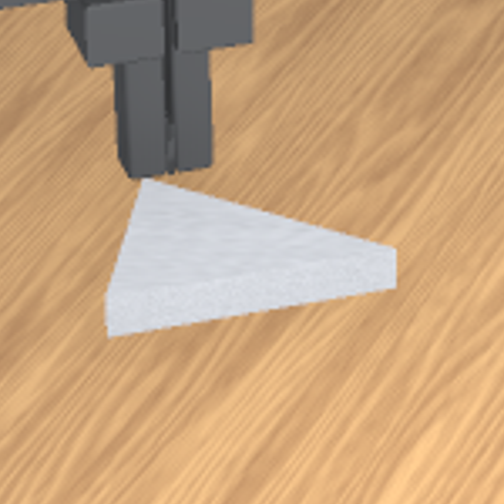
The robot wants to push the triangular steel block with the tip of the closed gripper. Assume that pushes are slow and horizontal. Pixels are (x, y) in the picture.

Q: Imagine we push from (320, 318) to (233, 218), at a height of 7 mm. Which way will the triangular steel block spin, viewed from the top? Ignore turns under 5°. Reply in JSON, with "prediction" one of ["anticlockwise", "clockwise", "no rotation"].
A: {"prediction": "anticlockwise"}
